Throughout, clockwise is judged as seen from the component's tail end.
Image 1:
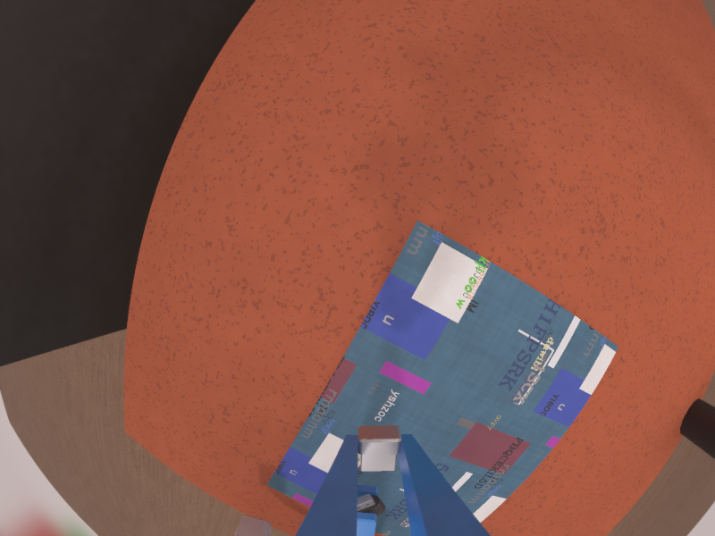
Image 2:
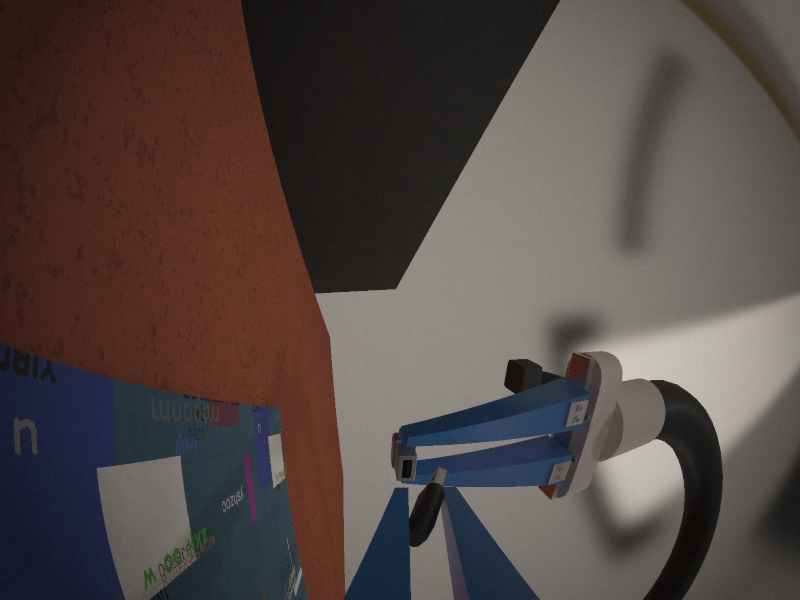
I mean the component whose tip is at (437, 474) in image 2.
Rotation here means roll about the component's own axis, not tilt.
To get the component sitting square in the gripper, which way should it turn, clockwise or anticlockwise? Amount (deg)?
anticlockwise, 21 deg

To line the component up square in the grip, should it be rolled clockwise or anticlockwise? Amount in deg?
anticlockwise, 21 deg
